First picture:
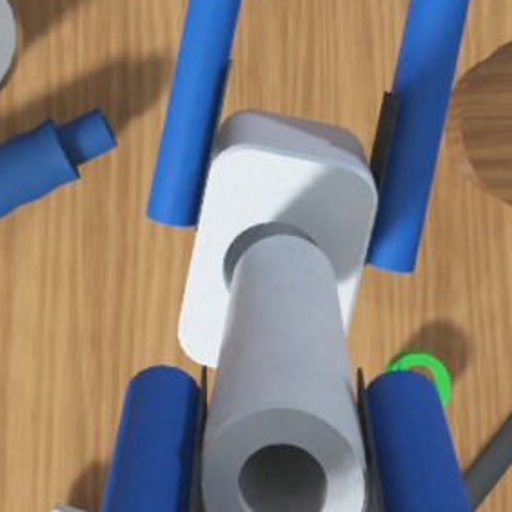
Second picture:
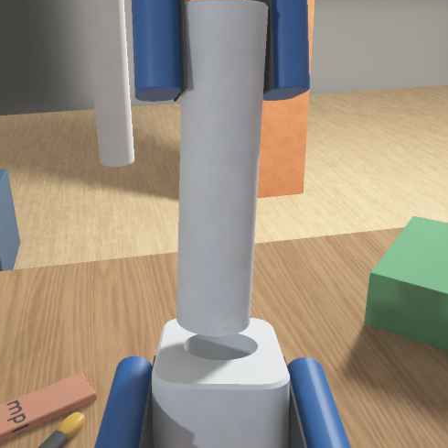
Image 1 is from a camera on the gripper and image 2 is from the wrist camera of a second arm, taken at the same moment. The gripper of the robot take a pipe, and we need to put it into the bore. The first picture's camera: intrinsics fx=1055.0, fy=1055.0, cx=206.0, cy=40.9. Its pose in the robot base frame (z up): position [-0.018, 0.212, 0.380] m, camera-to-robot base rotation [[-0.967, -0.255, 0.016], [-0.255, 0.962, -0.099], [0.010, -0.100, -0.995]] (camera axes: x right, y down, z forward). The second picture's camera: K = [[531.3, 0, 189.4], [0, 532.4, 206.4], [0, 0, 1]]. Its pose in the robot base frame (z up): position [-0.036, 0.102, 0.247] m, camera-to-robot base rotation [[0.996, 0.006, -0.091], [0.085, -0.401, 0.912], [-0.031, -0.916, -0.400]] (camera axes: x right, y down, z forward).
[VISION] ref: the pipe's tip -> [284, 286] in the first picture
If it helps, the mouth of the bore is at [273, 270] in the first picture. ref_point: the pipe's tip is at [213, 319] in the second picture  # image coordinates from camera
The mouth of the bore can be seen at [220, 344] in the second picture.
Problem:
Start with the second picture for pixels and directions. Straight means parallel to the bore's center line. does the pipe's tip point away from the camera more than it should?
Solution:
yes

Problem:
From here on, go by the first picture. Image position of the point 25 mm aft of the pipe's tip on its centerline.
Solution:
[283, 324]

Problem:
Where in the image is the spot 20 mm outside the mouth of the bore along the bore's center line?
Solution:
[273, 309]

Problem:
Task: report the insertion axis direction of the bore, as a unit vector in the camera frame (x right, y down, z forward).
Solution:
[0.06, -0.18, 0.98]

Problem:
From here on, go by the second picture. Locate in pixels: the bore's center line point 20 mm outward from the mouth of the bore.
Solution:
[220, 280]

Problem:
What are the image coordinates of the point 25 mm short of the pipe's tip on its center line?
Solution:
[216, 239]

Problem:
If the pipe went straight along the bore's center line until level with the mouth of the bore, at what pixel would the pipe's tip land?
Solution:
[213, 345]

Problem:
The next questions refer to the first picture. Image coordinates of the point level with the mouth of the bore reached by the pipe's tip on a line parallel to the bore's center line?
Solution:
[283, 271]
